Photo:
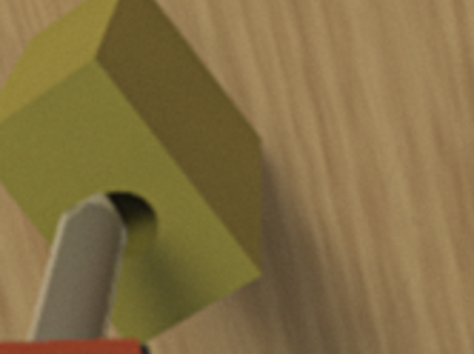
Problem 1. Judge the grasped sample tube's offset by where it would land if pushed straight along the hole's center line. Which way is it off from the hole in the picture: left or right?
Left
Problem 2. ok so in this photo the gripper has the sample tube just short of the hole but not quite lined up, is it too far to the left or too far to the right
too far to the left
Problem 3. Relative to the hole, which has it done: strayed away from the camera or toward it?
toward
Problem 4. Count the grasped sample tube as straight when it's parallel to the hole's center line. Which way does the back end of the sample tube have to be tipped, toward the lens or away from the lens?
Toward the lens
